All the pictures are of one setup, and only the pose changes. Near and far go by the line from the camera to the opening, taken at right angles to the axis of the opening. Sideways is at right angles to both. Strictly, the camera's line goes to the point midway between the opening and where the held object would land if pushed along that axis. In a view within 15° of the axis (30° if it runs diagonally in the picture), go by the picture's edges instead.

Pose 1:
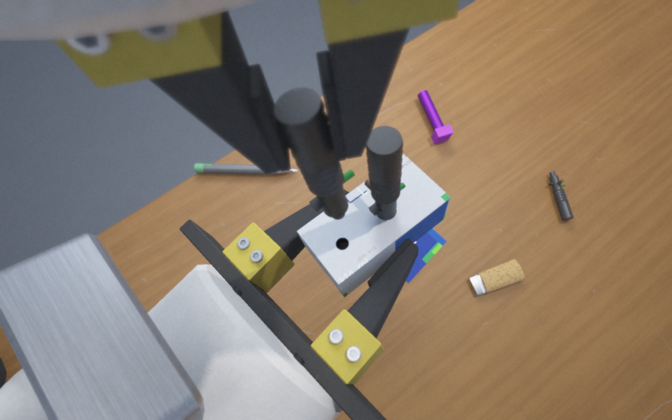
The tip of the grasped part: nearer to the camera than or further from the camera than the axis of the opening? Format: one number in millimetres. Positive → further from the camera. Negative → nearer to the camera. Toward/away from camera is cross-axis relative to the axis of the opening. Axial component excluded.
0.7

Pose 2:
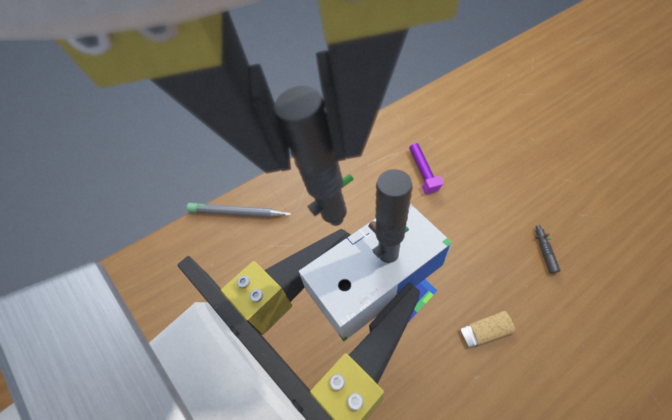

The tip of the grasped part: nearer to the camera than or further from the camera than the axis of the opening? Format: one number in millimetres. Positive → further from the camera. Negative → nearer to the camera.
9.1

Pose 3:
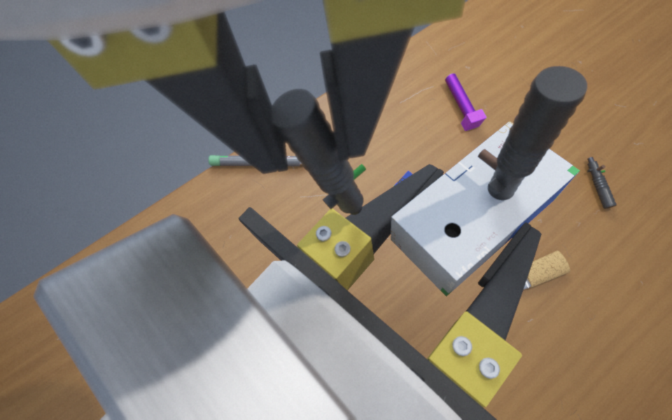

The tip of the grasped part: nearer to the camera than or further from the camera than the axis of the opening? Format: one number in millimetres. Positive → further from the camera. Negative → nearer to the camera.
3.2

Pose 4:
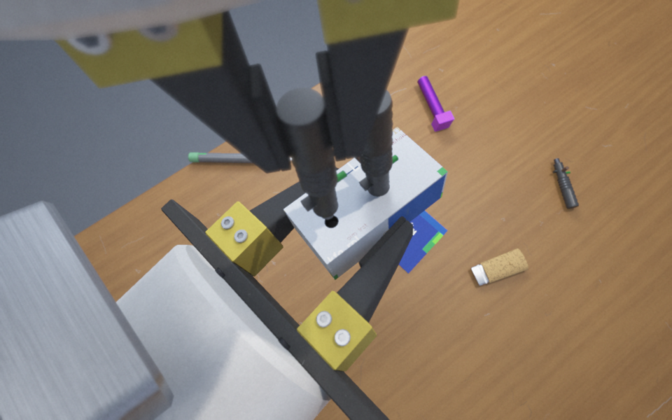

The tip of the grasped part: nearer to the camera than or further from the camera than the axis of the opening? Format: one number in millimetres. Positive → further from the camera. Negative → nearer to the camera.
-1.9

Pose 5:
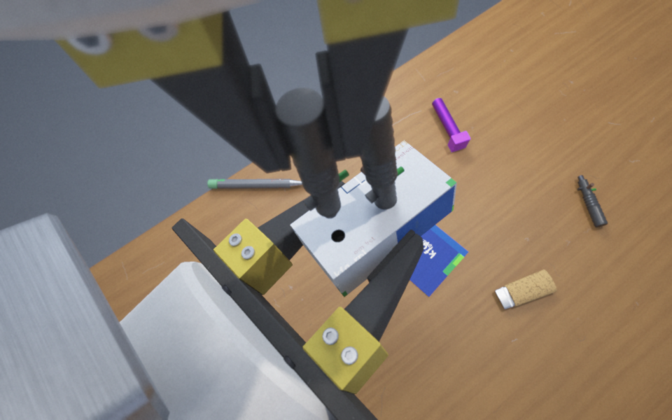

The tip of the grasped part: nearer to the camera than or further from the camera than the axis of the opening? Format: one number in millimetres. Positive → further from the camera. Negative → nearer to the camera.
2.6

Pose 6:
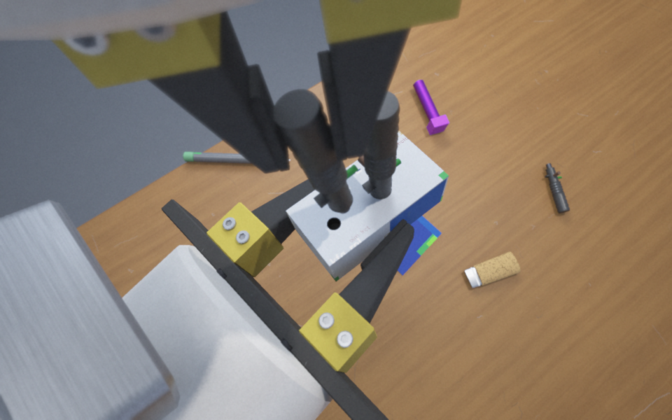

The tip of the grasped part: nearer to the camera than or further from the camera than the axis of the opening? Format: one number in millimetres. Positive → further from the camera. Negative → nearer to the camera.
-1.0

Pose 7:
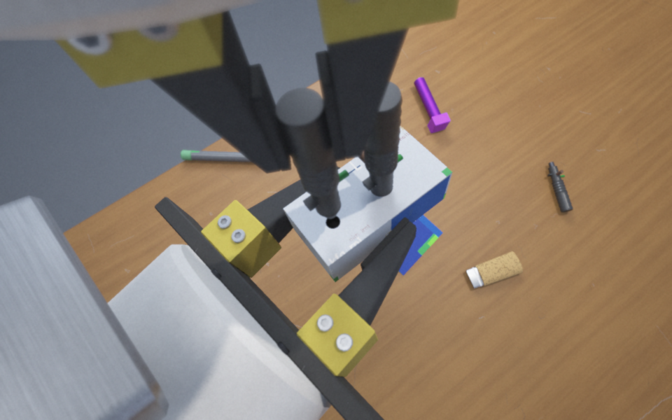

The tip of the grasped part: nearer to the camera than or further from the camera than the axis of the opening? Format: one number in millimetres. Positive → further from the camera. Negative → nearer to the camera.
0.0

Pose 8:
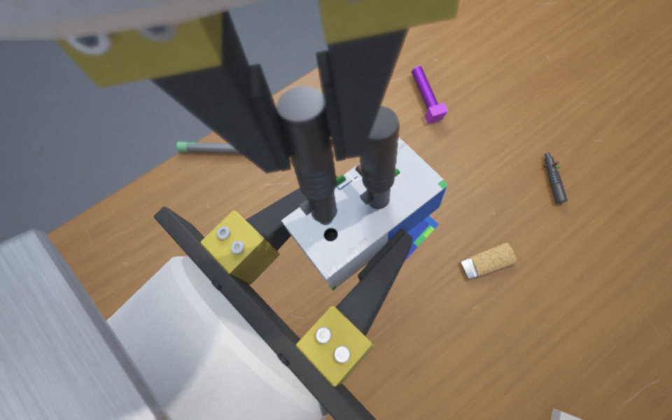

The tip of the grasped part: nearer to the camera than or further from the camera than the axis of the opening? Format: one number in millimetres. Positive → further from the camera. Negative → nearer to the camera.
1.3
